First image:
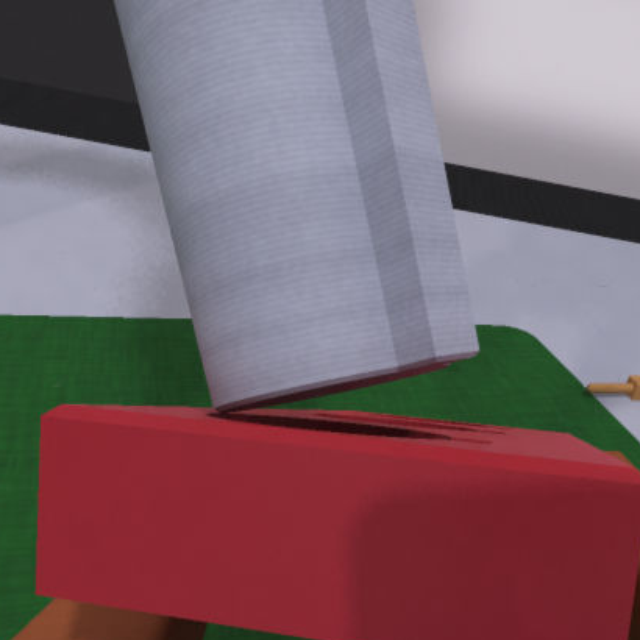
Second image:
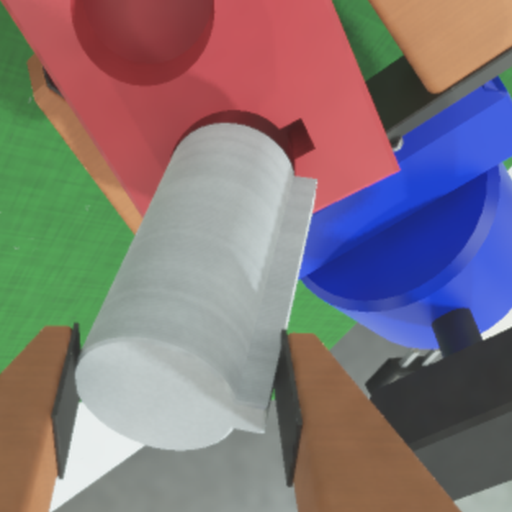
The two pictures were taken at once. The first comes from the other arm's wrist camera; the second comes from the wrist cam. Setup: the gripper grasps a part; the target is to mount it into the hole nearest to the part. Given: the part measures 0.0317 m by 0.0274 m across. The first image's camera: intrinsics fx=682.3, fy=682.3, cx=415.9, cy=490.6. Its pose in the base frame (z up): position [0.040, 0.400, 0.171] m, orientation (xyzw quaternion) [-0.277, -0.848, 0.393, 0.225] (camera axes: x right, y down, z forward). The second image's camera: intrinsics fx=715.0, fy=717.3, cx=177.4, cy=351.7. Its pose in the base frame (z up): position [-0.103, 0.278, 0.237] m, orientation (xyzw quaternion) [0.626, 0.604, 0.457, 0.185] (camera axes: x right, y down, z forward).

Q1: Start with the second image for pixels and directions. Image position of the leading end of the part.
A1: (231, 180)

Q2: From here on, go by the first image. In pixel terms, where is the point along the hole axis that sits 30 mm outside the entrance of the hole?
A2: (355, 151)

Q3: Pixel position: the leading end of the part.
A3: (335, 389)

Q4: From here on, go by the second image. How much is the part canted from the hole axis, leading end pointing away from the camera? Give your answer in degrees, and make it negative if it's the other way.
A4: -10

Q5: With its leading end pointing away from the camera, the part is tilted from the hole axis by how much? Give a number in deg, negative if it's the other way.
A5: -10

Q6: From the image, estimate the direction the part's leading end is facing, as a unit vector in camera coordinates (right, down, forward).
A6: [0.25, -0.72, 0.65]

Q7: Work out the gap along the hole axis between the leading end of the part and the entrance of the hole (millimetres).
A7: 4.1

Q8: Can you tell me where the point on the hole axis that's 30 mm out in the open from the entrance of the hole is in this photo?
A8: (237, 237)

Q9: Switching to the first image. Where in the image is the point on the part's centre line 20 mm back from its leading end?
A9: (296, 210)

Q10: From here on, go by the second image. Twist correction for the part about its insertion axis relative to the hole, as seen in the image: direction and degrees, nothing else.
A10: counterclockwise 31°

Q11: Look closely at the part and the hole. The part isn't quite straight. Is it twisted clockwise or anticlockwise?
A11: clockwise

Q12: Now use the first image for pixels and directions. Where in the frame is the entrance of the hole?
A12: (332, 425)

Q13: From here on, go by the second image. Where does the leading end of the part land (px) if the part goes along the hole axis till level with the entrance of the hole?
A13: (231, 172)

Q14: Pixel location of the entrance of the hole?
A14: (231, 173)

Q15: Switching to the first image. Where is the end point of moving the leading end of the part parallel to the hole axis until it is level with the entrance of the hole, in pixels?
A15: (332, 425)

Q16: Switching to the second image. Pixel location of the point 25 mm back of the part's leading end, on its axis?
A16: (205, 253)

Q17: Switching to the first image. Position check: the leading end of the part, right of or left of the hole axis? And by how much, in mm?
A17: 0.1 mm right

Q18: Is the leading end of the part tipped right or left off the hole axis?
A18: right

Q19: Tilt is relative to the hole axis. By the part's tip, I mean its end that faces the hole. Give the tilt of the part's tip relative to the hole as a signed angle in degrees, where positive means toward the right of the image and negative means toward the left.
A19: +17°
